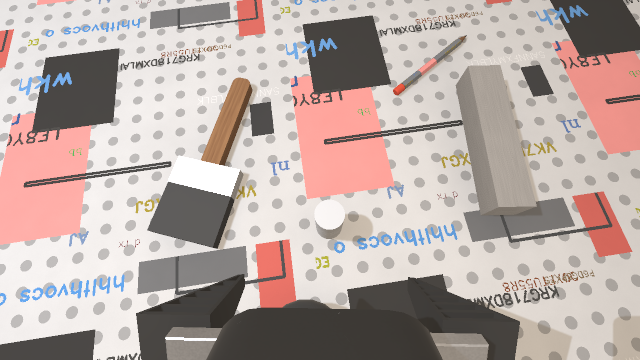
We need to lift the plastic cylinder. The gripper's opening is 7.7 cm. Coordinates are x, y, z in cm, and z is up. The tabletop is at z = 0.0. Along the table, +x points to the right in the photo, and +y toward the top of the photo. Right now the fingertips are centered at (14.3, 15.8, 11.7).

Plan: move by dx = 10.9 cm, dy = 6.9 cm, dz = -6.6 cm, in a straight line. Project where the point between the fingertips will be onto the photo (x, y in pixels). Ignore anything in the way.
(472, 185)

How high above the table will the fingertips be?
5.1 cm

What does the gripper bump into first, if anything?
Nothing

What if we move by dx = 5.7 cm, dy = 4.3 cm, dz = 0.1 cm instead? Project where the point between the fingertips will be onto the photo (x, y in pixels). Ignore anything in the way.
(435, 193)

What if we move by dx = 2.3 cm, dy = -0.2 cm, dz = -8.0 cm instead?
(358, 287)

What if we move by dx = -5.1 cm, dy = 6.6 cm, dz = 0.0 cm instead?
(232, 154)

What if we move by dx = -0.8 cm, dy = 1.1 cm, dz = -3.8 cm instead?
(311, 263)
